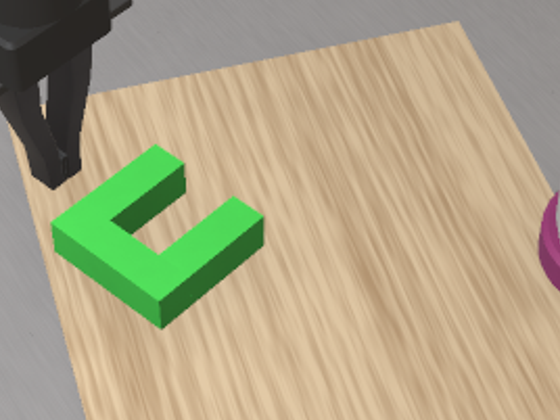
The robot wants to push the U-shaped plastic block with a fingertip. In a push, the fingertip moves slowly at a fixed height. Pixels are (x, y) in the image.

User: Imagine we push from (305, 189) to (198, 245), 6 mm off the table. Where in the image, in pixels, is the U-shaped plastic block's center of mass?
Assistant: (151, 239)

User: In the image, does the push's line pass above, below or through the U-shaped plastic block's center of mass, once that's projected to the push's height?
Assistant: Below it

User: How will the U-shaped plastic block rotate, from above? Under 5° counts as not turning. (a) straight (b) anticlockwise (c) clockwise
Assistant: c
